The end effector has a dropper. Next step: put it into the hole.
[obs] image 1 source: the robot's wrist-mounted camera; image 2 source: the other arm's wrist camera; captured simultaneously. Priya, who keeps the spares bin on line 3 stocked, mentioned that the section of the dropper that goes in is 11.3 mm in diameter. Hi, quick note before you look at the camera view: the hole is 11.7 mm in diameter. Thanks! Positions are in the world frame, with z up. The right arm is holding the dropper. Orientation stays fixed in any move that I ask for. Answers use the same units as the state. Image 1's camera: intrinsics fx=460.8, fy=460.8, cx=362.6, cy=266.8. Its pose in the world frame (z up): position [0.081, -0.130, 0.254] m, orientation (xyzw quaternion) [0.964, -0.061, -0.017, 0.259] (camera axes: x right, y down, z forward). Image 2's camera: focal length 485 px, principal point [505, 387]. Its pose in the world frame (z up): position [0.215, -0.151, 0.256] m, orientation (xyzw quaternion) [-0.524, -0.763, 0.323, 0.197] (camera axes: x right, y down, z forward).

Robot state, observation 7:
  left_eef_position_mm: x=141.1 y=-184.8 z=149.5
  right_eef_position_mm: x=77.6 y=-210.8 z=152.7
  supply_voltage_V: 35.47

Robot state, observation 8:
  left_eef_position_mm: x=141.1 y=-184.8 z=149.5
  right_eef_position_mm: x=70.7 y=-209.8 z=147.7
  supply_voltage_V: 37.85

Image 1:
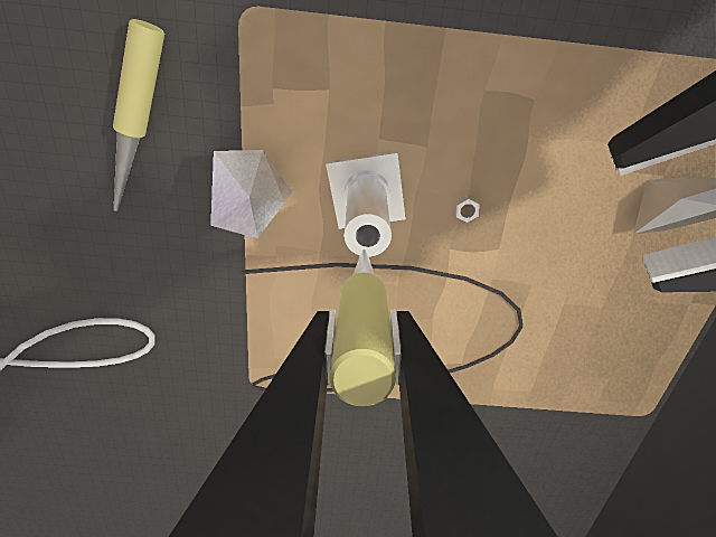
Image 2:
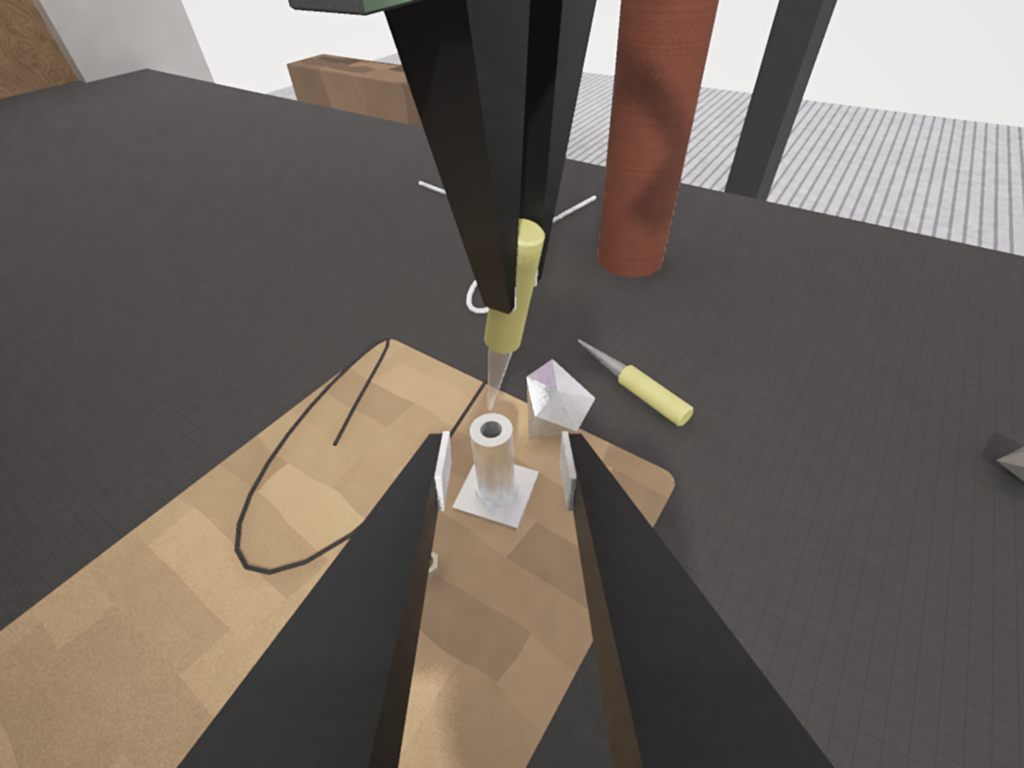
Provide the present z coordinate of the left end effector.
149.5
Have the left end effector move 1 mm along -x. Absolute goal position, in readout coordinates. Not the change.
x=140.1 y=-184.8 z=149.5
